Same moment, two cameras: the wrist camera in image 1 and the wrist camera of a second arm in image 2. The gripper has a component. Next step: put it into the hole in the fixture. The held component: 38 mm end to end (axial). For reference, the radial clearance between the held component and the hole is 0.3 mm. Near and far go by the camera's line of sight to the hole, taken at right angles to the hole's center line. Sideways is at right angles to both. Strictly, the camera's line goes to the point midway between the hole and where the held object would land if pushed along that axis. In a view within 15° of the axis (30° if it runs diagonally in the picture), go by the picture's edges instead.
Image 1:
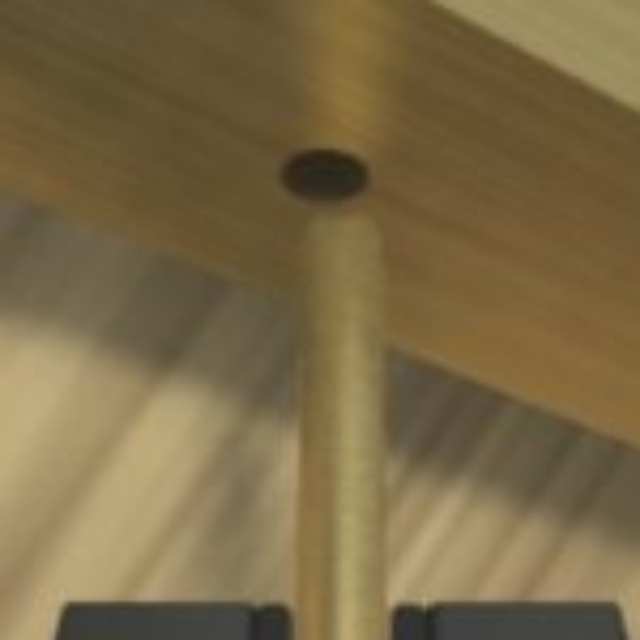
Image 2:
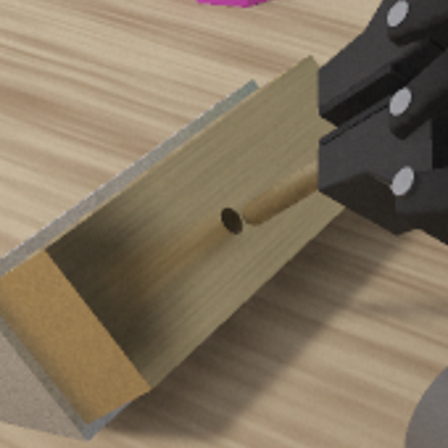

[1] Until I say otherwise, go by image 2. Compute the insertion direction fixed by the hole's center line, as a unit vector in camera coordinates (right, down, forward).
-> [-0.77, 0.35, 0.53]
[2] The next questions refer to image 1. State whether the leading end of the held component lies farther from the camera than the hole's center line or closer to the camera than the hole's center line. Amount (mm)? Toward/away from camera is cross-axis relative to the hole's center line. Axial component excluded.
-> Farther, 2.2 mm
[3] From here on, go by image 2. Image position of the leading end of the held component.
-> (245, 218)
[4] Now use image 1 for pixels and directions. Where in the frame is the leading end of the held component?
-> (342, 216)
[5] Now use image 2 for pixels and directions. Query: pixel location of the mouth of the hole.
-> (231, 220)
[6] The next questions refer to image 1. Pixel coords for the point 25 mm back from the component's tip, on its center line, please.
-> (341, 620)
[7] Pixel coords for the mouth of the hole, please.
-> (324, 176)
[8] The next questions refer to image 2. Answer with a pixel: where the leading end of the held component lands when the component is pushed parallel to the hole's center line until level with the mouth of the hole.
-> (241, 220)
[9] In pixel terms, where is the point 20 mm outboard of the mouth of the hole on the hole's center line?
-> (309, 173)
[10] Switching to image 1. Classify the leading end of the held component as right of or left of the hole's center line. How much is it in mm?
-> Right, 1.0 mm
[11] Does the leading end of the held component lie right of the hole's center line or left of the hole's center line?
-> Right
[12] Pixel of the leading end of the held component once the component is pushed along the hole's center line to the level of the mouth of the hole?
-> (342, 199)
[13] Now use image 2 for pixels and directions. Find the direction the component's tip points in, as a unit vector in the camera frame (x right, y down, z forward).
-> [-0.77, 0.35, 0.53]
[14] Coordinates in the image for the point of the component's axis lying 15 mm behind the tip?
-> (303, 183)
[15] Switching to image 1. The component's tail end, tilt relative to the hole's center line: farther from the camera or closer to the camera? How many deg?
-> 0.0°
